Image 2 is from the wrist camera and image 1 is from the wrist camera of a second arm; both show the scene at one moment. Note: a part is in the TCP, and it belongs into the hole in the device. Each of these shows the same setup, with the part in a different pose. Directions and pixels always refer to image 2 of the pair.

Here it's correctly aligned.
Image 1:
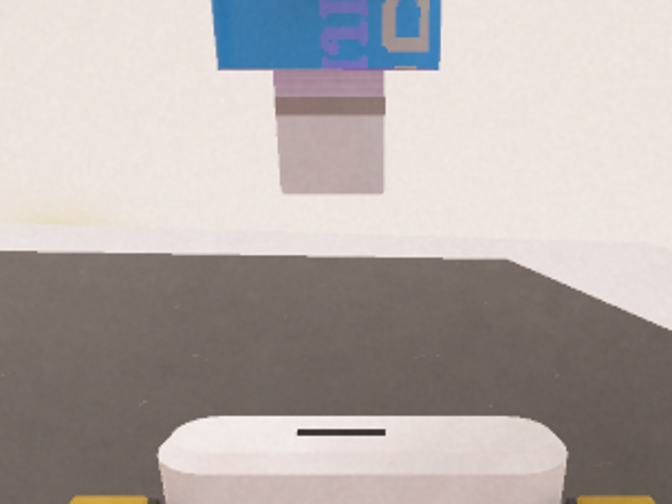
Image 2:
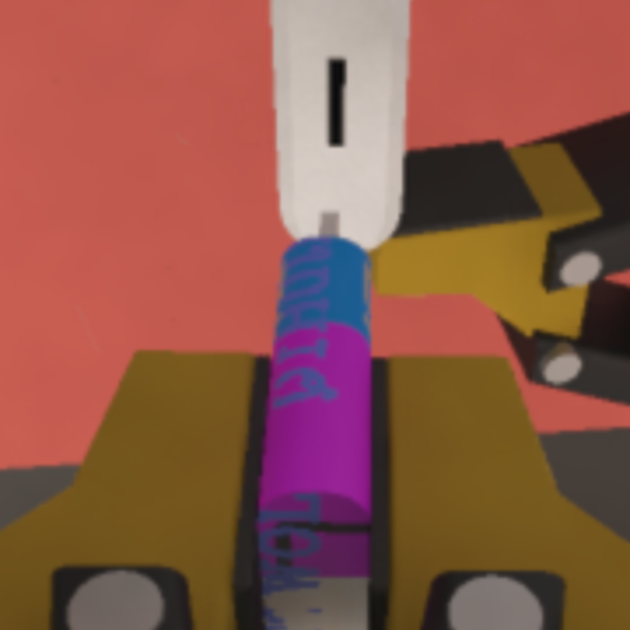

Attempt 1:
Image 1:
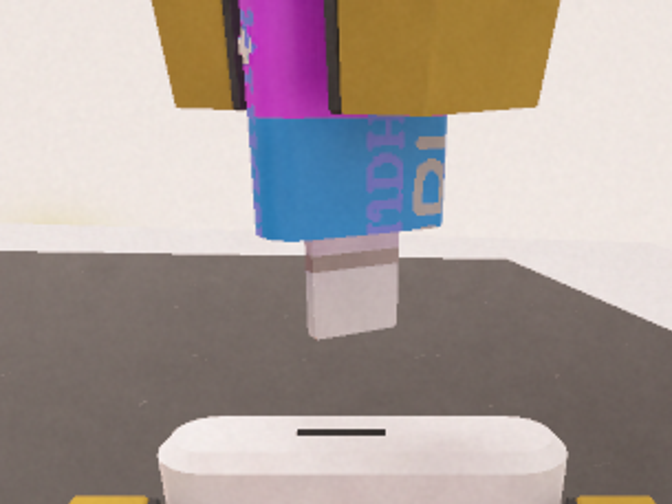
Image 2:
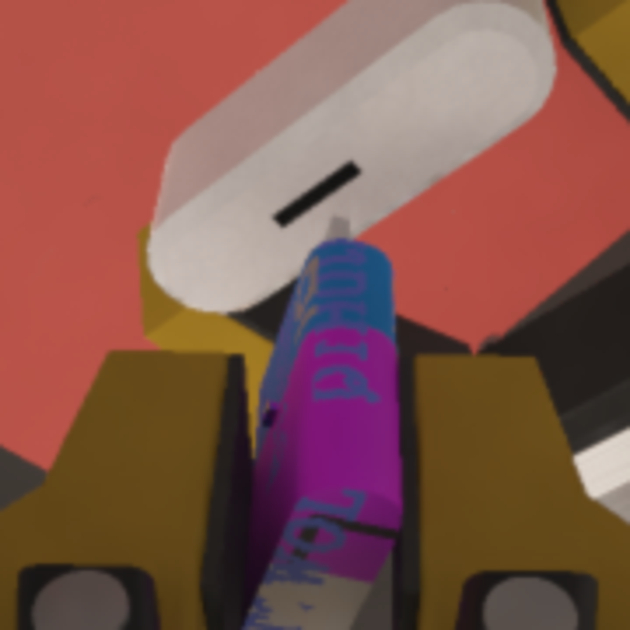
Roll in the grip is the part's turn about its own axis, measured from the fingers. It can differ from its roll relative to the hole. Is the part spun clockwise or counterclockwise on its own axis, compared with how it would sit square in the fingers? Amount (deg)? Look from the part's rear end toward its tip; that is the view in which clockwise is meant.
17.0 degrees clockwise

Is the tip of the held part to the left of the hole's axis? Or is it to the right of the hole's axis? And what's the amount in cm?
0.10 cm right

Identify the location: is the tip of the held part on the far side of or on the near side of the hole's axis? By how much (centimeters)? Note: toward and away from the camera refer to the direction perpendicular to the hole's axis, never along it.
0.11 cm to the near side

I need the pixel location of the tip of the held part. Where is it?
(325, 259)

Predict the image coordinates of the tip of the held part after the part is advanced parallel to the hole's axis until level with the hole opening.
(327, 184)
